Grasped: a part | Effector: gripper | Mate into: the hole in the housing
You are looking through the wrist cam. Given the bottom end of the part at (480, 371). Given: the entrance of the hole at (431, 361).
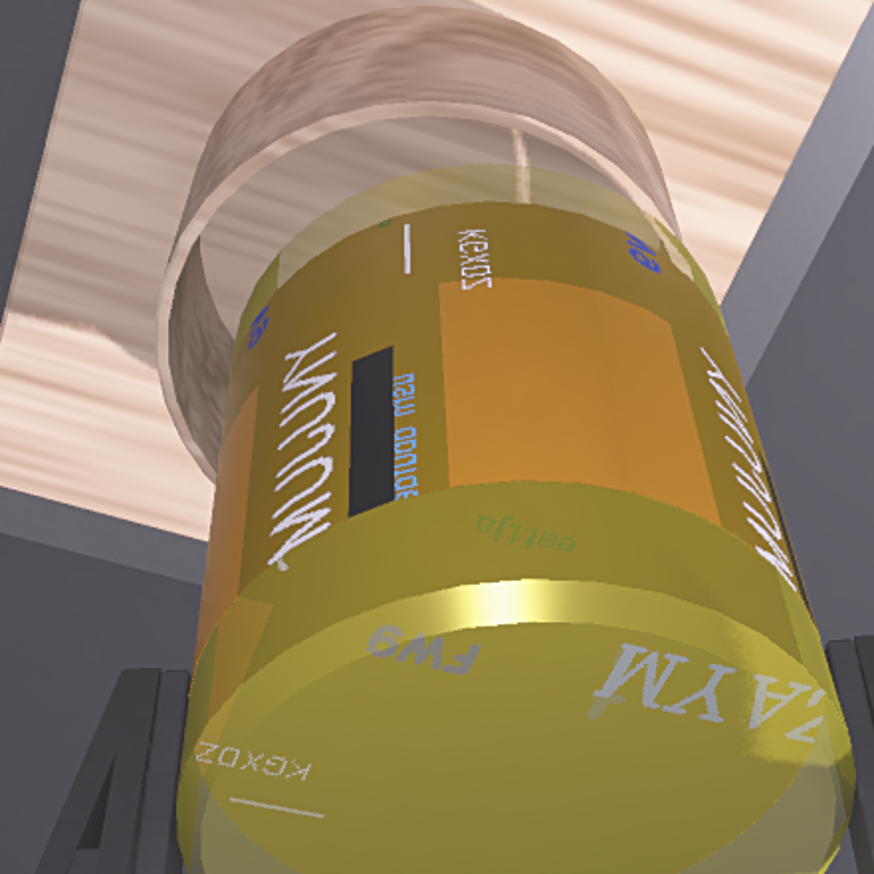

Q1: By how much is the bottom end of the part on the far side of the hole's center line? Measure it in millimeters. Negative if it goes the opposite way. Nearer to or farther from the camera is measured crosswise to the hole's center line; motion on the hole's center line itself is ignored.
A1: -1.8
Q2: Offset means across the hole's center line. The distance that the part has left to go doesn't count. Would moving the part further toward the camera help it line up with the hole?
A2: No
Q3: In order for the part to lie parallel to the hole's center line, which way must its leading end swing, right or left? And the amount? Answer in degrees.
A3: right, 1 degree
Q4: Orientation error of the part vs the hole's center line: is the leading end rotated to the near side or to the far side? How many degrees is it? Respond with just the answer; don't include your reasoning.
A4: near side, 5 degrees
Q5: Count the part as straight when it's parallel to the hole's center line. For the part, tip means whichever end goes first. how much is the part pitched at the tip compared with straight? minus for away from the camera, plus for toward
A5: +5°
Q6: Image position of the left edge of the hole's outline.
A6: (169, 367)
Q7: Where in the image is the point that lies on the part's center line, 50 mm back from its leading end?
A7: (511, 727)
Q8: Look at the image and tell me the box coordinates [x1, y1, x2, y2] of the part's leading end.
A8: [254, 172, 704, 539]
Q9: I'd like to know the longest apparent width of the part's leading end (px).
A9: 452 px
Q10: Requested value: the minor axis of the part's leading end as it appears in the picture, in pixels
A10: 364 px
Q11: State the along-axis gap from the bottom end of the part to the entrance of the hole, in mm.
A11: 5.5 mm
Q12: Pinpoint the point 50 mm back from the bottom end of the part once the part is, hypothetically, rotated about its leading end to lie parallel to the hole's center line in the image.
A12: (496, 687)
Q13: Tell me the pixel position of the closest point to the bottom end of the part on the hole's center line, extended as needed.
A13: (431, 387)
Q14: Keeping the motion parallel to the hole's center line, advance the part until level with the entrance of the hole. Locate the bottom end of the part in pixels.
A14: (479, 346)
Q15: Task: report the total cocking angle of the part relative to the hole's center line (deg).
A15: 5 degrees
